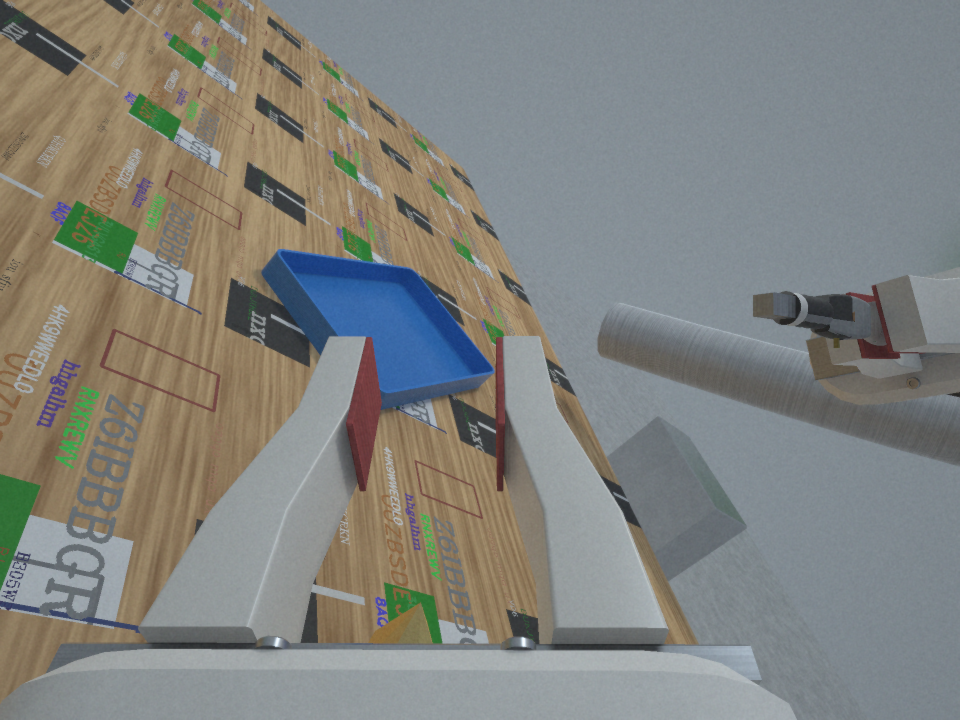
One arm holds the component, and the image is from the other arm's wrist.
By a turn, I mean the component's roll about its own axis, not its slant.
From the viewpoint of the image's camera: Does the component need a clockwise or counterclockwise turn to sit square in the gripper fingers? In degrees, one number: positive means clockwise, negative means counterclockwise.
-11
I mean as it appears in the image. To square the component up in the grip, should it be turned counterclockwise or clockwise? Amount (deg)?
Counterclockwise, 11°
